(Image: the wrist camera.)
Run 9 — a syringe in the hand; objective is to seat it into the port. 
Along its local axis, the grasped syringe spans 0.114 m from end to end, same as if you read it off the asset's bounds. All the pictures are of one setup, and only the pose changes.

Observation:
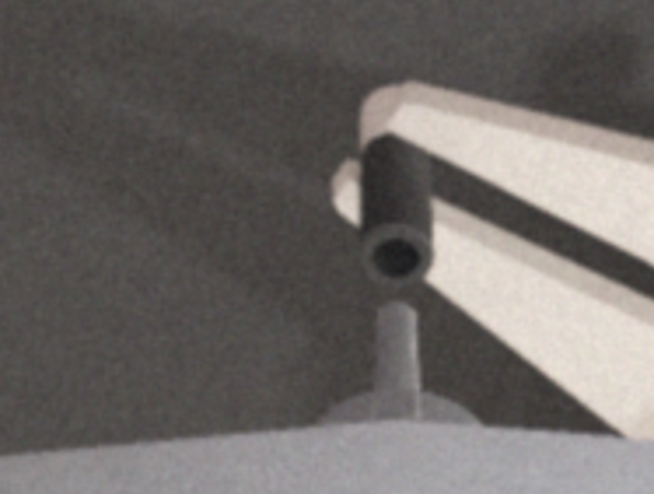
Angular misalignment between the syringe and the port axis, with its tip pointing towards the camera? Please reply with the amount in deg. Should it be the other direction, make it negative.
0
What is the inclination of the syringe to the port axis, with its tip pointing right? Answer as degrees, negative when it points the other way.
0
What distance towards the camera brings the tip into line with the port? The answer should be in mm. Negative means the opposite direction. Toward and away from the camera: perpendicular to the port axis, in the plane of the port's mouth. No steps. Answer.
-0.1
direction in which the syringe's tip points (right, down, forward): [-0.01, -0.66, 0.75]

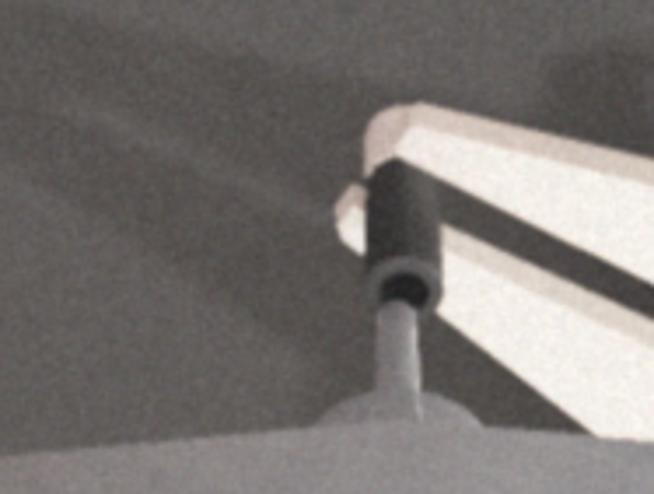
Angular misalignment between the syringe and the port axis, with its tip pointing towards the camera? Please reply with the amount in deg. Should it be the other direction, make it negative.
0
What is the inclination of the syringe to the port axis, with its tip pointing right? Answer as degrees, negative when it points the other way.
0
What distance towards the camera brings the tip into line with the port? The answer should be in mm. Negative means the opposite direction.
2.7
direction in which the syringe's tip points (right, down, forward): [-0.01, -0.66, 0.75]

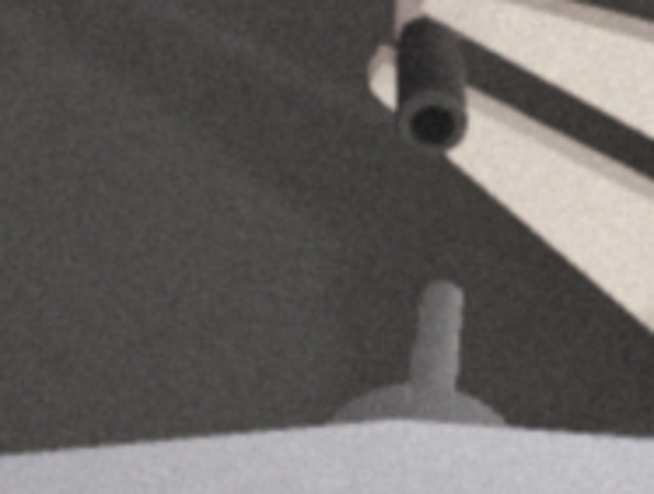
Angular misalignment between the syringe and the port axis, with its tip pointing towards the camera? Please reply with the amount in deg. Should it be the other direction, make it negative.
4
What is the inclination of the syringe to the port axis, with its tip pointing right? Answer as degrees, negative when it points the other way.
7
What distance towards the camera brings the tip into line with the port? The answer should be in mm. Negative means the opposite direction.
3.6
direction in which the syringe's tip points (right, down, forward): [0.10, -0.71, 0.70]

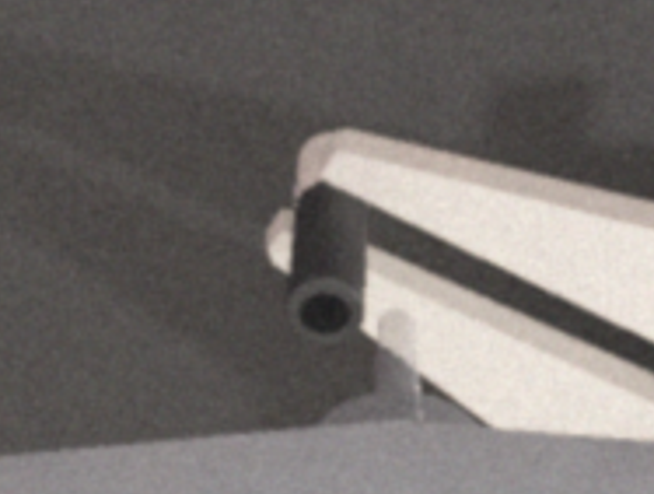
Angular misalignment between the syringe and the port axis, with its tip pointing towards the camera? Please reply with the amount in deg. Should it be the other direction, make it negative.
0
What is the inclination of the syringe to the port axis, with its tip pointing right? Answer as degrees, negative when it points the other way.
0
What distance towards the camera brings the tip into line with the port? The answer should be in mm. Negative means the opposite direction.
0.2
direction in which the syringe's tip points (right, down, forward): [-0.01, -0.64, 0.77]

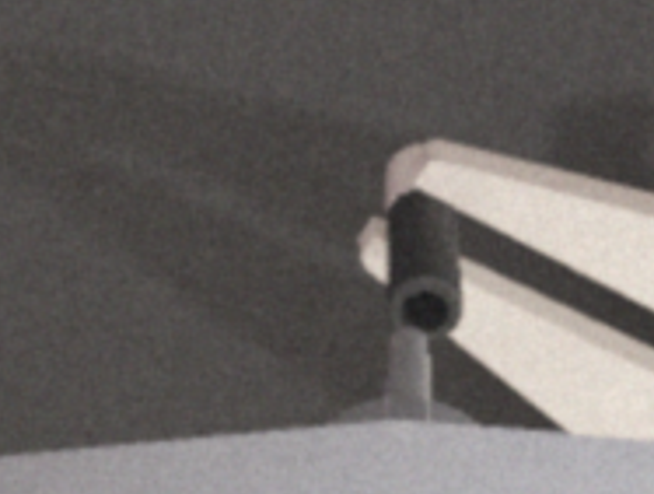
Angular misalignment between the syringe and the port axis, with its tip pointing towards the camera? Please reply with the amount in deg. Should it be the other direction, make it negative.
-2
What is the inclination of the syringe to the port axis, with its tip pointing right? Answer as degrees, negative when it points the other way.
2
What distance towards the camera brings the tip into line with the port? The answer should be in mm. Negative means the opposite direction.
-1.0
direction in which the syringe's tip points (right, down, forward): [0.02, -0.59, 0.81]

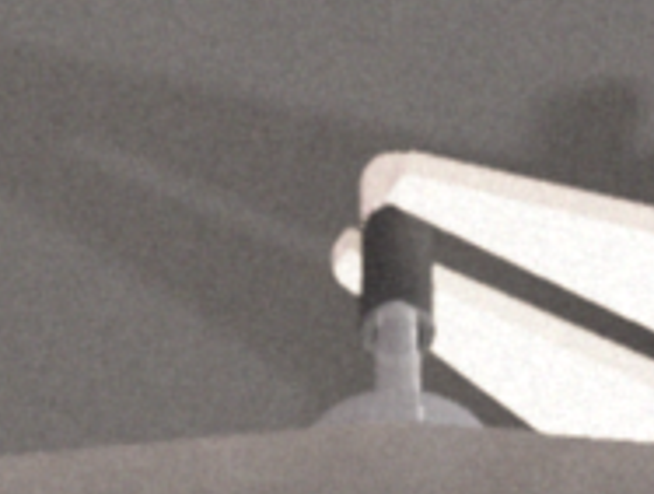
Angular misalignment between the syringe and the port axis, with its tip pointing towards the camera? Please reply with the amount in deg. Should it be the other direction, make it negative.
0
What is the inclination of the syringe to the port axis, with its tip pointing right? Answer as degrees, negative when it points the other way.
0
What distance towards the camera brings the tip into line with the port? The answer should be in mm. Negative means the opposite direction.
-5.7
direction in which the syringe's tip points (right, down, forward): [-0.01, -0.66, 0.75]

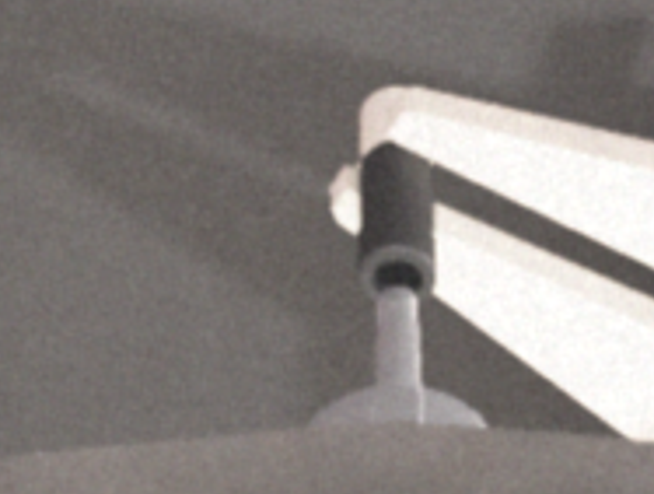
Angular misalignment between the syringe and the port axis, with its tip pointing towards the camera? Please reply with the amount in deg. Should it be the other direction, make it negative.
0
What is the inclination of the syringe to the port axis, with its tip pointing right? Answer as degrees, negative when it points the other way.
0
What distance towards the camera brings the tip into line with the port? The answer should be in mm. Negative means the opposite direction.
0.0
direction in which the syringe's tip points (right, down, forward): [-0.01, -0.69, 0.72]

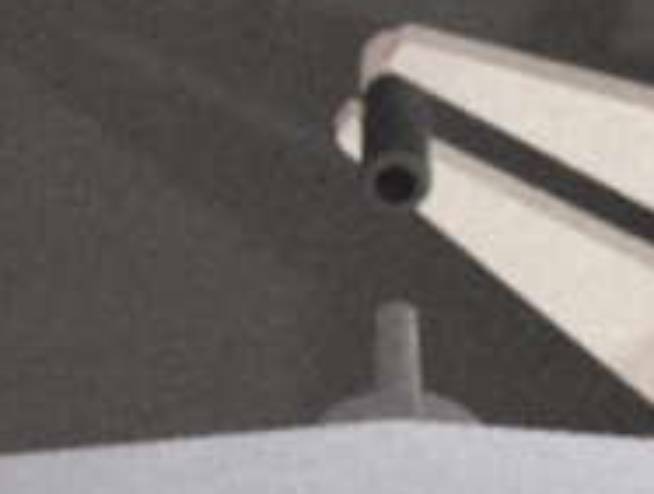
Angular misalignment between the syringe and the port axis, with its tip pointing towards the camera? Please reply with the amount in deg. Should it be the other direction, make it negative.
0
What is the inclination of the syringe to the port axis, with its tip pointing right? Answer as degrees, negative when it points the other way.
0
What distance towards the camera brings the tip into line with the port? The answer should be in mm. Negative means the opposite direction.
0.0
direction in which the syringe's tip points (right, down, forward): [-0.01, -0.66, 0.75]
